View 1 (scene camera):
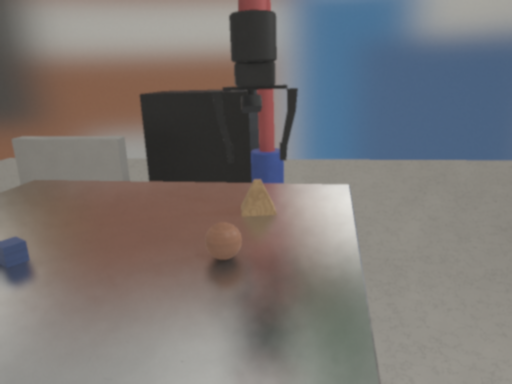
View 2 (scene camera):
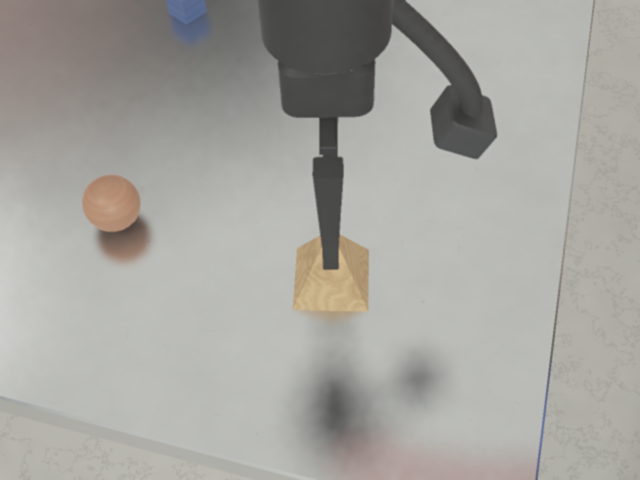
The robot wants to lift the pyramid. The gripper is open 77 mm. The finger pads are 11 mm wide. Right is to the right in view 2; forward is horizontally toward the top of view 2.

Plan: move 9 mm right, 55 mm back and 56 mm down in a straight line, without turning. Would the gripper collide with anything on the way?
Yes.
